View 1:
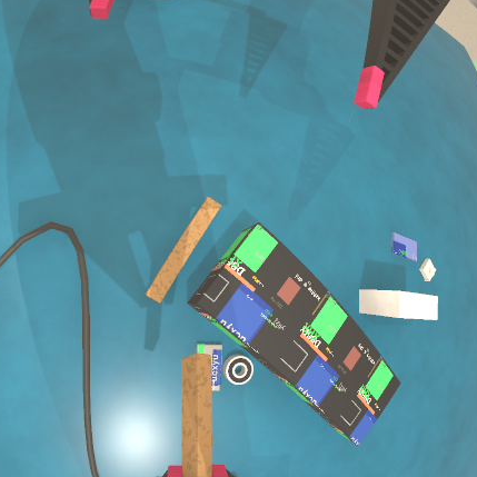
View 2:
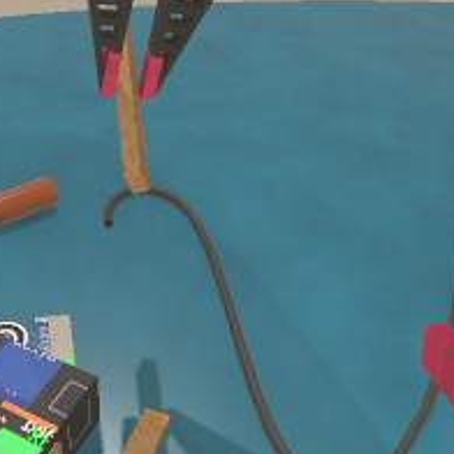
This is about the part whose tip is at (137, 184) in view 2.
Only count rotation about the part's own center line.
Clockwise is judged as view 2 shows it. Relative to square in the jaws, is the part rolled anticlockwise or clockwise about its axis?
anticlockwise
